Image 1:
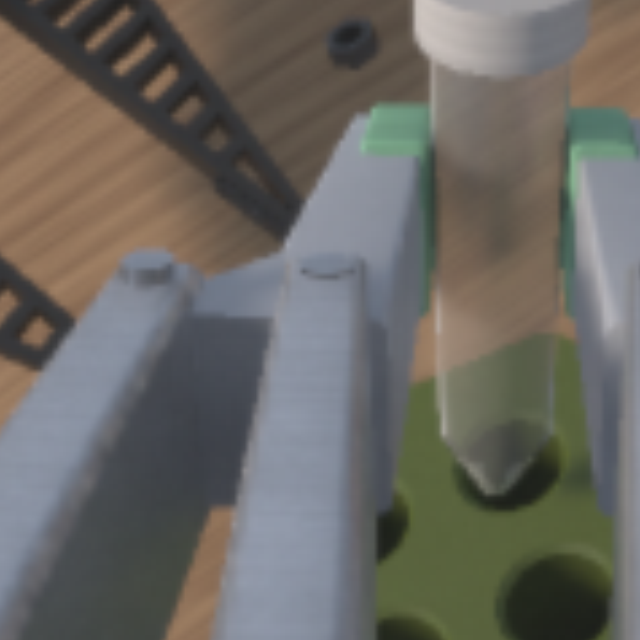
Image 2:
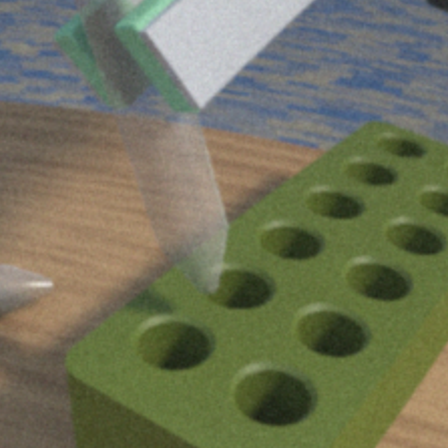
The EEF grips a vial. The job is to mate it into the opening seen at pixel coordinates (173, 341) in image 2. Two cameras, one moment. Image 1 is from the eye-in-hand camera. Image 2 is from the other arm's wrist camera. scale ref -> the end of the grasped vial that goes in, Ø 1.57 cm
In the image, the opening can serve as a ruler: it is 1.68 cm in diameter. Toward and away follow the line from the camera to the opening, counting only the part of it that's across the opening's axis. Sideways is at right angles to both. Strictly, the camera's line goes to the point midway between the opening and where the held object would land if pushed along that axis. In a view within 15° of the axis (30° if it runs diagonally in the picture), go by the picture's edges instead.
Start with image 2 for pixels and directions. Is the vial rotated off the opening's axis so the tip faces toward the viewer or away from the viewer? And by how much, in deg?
toward, 9°

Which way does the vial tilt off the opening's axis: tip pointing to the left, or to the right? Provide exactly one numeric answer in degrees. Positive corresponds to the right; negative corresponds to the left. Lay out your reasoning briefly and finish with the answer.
Tip at [208, 289]
50 mm back along its center line: [144, 77]
If it were straight, that would be at [218, 81]
The difference has a component of 75.1 px to the left
At about 5.27 px/mm, that's 75.1 / 5.27 = 14.3 mm
Its back end leans asin(14.3 / 50) = 17° that way, so its tip points to the right
=> 17

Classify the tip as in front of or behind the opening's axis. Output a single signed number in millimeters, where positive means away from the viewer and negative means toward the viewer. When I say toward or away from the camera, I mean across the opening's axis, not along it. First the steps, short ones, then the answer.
Image 2: tip at [208, 289], opening at [173, 341]
Image 1: tip at [495, 485], opening at [510, 460]
Let g be the gap along the axis, d the offset away from image 2's camera, and s the offset to the right in image 2
s ≈ 7.4 mm
In image 2 it looks 11.8 mm out along the axis: 0.74 g + 0.67 d - 0.02 s = 11.8
In image 1 it looks -2.1 mm out along the axis: 0.58 g - 0.74 d - 0.35 s = -2.1
Solving: g = 9.8 mm, d = 7.0 mm
=> 7.0
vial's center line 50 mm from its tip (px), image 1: [498, 232]
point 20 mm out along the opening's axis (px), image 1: [471, 392]
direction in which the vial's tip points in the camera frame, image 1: [-0.03, 0.76, 0.65]
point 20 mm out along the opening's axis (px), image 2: [174, 270]
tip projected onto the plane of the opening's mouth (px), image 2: [206, 322]
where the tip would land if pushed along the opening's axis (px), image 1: [513, 515]
